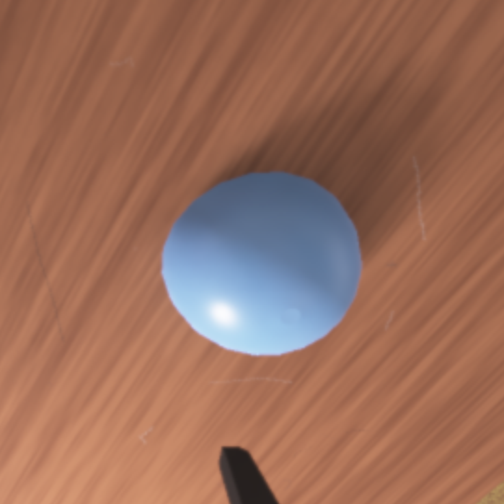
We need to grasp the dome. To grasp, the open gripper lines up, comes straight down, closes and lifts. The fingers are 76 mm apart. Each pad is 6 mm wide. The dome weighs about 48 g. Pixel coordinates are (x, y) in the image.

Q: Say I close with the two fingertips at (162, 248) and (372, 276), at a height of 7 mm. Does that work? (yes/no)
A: yes
